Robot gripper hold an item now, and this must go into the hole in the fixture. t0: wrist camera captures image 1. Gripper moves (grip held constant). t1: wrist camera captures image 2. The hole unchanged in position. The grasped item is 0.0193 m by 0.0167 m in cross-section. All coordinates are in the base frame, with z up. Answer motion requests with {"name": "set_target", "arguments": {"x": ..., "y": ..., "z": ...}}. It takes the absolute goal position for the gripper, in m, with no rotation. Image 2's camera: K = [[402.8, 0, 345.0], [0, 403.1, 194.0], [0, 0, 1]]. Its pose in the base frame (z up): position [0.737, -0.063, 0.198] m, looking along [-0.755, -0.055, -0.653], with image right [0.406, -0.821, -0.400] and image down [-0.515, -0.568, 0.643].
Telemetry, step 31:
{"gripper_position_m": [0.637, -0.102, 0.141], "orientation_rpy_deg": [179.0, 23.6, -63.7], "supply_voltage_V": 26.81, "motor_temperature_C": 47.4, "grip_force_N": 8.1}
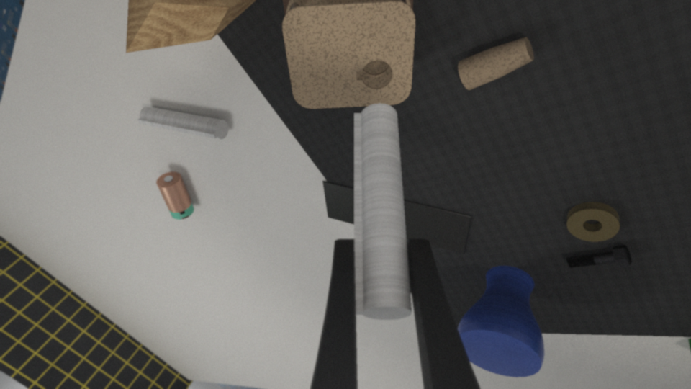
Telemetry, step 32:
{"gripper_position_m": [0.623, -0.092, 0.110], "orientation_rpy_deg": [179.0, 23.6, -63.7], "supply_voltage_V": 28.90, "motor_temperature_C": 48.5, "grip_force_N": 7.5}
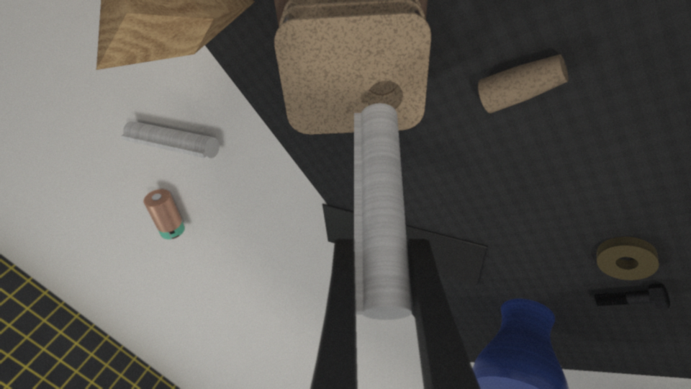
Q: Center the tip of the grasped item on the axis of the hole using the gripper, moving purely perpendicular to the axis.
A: {"name": "set_target", "arguments": {"x": 0.627, "y": -0.094, "z": 0.109}}
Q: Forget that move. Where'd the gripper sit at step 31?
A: [0.637, -0.102, 0.141]
